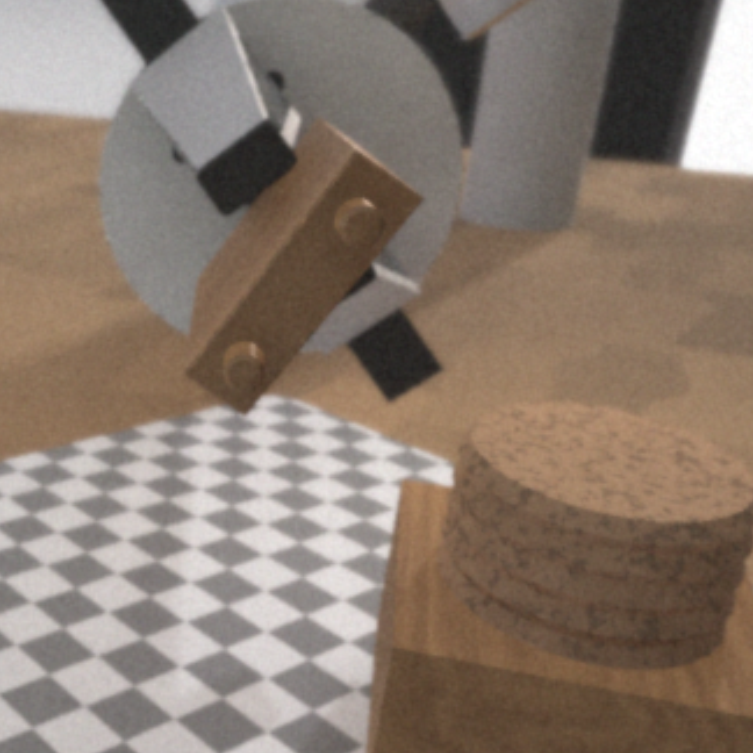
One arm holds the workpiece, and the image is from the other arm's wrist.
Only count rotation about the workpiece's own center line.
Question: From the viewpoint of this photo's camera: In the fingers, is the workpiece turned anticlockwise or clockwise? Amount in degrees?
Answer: anticlockwise, 18.1°
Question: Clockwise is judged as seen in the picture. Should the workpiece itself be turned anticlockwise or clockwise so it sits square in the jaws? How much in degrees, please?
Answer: clockwise, 18.1°
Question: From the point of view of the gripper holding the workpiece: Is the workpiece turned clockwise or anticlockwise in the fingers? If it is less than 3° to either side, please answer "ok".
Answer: clockwise
